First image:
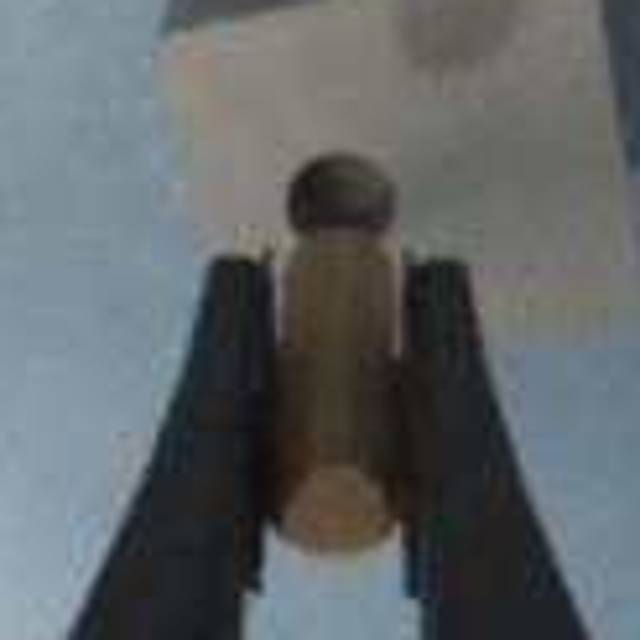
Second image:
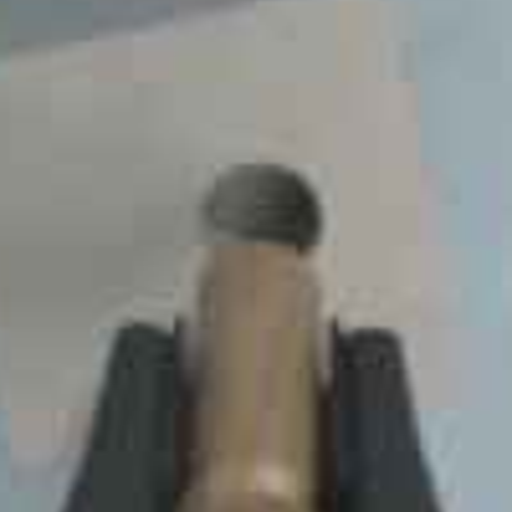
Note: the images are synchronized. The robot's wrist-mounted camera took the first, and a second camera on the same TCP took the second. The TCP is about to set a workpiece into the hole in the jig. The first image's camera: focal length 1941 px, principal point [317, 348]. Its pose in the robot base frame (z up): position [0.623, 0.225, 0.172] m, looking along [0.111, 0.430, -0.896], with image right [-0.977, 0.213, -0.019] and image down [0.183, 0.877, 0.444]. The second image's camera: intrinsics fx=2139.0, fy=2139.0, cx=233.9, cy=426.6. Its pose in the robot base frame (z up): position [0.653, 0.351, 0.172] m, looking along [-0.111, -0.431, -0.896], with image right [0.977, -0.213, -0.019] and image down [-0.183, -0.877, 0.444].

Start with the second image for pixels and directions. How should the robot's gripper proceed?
It's lined up and straight, so slide it straight in.

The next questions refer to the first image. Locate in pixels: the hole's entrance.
[340, 204]

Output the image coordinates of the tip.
[339, 274]

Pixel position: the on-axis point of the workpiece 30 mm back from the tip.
[335, 450]

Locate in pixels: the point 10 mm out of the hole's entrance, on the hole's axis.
[339, 248]

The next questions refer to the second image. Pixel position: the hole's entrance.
[260, 221]

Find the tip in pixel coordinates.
[258, 292]

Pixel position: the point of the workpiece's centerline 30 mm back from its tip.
[254, 479]

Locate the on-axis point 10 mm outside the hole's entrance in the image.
[259, 268]

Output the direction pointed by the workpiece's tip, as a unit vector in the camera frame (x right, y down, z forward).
[0.02, -0.44, 0.90]

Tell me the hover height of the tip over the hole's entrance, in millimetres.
15.1 mm

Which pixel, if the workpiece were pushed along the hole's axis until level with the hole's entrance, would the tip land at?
[260, 220]

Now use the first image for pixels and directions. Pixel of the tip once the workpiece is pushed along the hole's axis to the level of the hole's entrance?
[340, 205]
